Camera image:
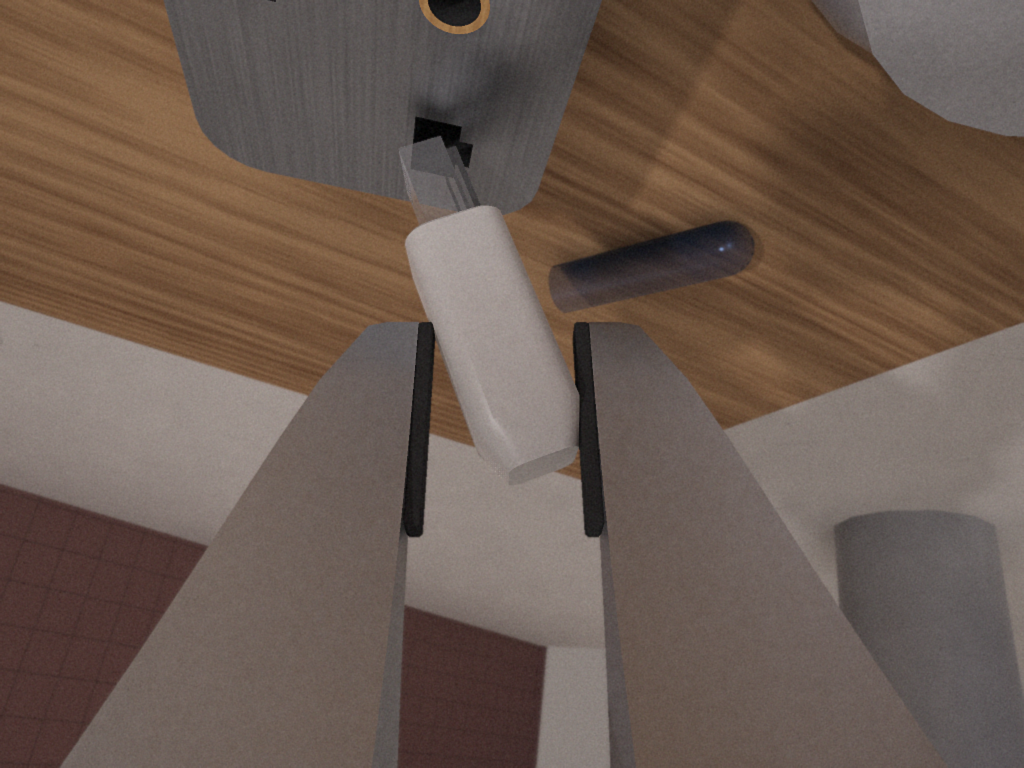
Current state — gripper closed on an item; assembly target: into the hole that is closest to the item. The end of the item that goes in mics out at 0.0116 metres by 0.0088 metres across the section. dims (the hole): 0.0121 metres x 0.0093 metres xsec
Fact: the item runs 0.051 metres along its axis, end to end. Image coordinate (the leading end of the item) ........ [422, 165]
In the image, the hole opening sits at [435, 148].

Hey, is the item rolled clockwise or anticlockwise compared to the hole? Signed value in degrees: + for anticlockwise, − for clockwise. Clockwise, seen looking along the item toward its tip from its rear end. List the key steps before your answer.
Across its tip, its midline runs from [395, 173] to [449, 156]
Matched to the hole, that would run from [395, 170] to [449, 160]
So it's rolled about 10° anticlockwise
So: 10
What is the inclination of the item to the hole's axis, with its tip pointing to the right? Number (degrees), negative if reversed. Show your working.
Tip at [422, 165]
50 mm back along its center line: [539, 458]
If it were straight, that would be at [358, 469]
The difference has a component of 176.0 px to the right
At about 7.61 px/mm, that's 176.0 / 7.61 = 23.1 mm
Its rear end leans asin(23.1 / 50) = 28° that way, so its tip points to the left
So: -28
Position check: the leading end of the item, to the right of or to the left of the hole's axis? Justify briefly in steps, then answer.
Tip at [422, 165], hole at [435, 148]
Gap along the axis ≈ 3.7 mm
Pushed straight in, it lands at [426, 147]
Its miss has a component of 8.6 px to the left
Scale that way ≈ 6.42 px/mm
Offset = 8.6 / 6.42 = 1.3 mm
So: Left
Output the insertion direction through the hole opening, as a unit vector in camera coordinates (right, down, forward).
[0.12, -0.90, 0.42]
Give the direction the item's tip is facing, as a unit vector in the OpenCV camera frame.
[-0.35, -0.88, 0.33]
